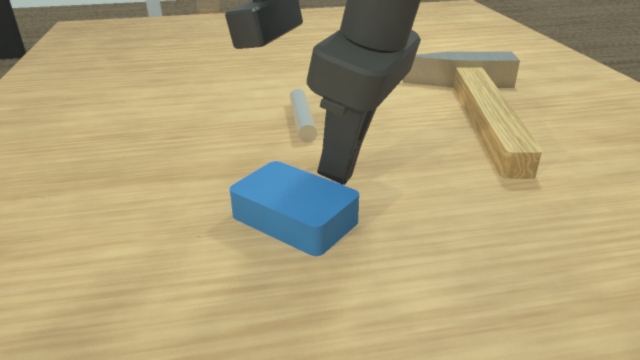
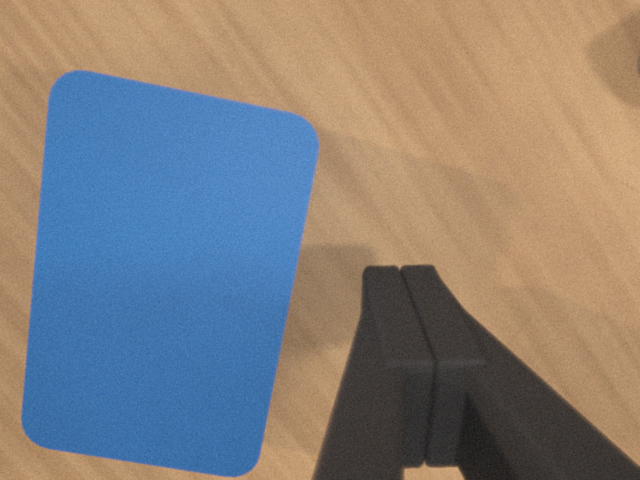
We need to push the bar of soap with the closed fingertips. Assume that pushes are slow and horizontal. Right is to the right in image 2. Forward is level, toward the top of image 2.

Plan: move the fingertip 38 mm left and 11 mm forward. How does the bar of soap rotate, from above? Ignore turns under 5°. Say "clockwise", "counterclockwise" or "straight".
counterclockwise
